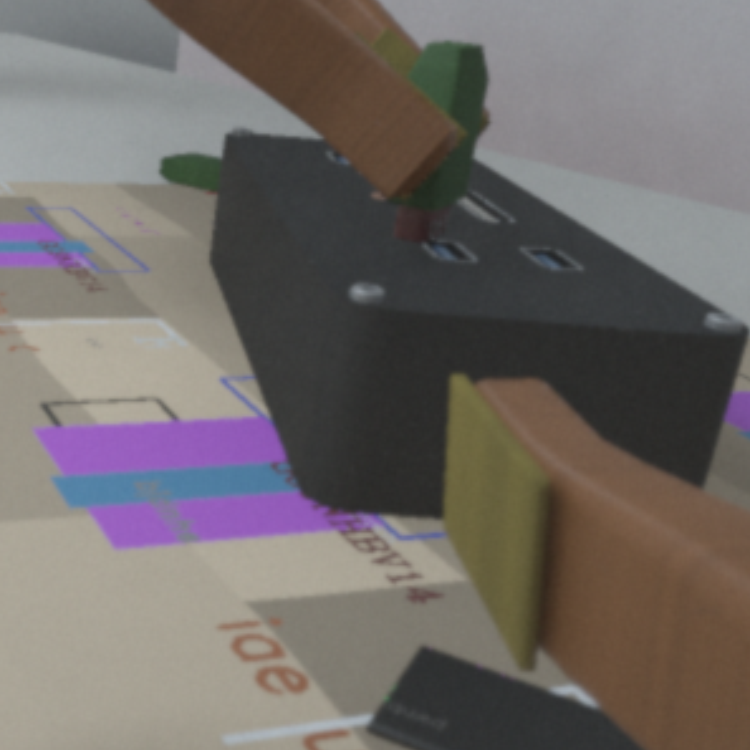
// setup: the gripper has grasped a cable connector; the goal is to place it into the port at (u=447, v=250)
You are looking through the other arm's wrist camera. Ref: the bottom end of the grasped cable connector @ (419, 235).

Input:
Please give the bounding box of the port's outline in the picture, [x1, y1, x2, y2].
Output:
[422, 240, 472, 260]
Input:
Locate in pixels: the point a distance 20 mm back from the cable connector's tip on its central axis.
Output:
(439, 131)
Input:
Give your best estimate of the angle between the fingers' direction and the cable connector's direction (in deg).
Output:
57
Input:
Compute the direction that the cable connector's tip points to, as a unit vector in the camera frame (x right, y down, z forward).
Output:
[-0.09, 0.93, 0.36]
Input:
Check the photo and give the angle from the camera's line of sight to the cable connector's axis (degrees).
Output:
78
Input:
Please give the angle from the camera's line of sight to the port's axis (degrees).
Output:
77
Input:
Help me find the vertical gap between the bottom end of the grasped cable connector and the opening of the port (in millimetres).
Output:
3.6
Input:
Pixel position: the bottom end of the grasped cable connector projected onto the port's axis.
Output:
(450, 232)
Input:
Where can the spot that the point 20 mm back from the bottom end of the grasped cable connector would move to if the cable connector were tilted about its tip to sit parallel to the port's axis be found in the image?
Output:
(439, 131)
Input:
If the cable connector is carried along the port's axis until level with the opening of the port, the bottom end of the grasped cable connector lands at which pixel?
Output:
(416, 253)
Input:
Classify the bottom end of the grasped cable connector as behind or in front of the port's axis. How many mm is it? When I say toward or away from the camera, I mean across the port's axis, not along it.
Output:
Hard to tell from this view: somewhere between 11.0 mm in front and 1.0 mm in front. I'd look again from closer, or from another side.
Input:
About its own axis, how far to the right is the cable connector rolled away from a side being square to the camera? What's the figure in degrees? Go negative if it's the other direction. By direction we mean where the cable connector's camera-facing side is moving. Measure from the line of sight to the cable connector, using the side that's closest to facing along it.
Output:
-17
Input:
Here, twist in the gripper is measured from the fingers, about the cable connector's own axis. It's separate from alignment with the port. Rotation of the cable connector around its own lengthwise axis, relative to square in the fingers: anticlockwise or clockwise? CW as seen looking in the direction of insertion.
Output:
clockwise
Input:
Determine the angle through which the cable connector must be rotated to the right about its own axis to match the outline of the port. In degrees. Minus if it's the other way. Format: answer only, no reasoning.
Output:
35
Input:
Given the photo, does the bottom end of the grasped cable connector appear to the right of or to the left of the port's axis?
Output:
left
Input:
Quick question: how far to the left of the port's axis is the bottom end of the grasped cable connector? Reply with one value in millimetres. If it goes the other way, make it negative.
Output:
5.7
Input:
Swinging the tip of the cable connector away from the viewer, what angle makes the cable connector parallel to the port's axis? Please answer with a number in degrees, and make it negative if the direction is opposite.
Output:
0
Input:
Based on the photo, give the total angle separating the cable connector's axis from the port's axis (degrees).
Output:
0
